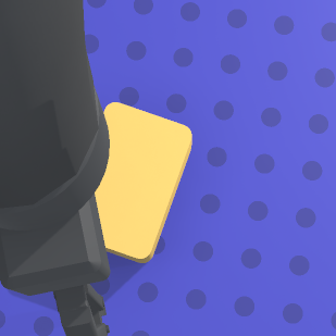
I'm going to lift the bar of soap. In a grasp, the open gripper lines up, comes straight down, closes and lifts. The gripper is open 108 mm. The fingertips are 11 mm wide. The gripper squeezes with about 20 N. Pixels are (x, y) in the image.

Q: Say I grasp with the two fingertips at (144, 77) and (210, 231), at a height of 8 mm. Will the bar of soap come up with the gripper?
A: No
